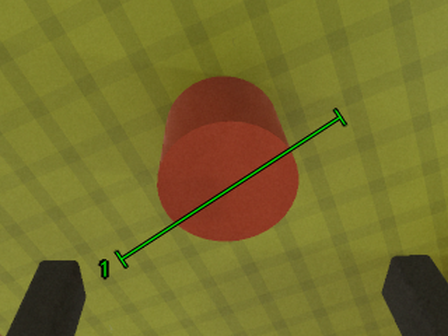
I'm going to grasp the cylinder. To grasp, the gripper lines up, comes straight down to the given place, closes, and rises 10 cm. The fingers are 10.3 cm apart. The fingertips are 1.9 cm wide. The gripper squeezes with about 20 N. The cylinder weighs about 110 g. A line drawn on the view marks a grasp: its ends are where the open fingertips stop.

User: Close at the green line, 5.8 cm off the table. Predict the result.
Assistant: The fingers miss it, and close on air.
